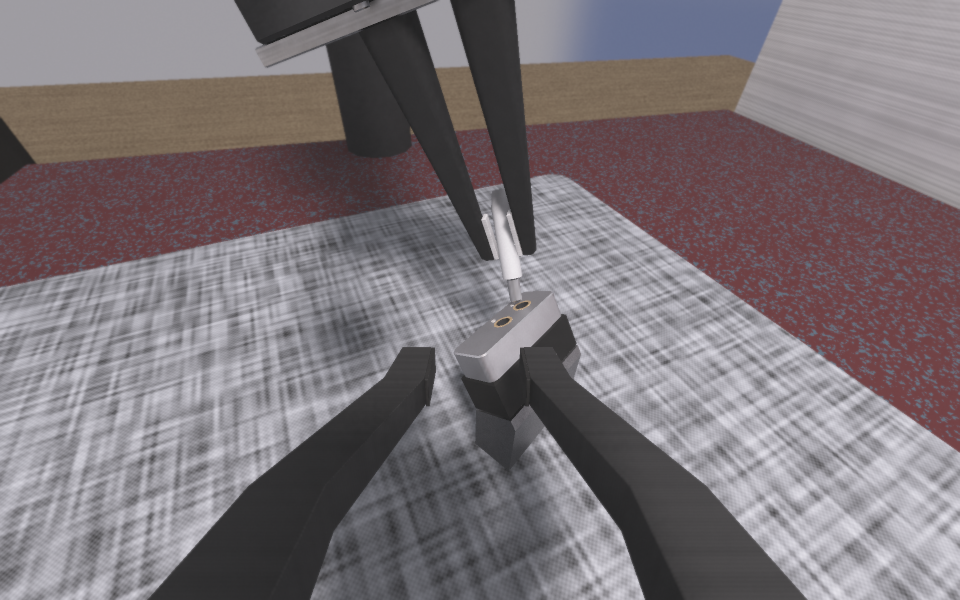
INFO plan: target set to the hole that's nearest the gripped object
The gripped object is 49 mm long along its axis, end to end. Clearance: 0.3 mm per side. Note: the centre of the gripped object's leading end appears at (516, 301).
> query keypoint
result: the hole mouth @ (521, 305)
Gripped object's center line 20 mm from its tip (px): (509, 257)
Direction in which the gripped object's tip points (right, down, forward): [0.18, 0.96, 0.20]
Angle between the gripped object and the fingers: 28°
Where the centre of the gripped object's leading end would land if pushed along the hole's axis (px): (517, 304)
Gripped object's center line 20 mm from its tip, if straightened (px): (500, 261)
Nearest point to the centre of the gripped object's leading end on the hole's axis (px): (520, 301)
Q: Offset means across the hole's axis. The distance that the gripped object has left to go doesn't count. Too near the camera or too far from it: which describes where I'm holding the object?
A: Too far from it.
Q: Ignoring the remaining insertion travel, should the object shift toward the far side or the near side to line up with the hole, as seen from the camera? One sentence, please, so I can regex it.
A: It should shift toward the near side.
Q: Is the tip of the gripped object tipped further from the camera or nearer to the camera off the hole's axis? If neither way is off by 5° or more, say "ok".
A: Nearer
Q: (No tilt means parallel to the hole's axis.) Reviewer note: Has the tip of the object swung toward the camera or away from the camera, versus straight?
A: The tip has swung 8° toward the camera.
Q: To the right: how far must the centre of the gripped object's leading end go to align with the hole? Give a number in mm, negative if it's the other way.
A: 1.6
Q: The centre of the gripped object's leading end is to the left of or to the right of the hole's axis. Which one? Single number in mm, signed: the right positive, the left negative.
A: -1.6
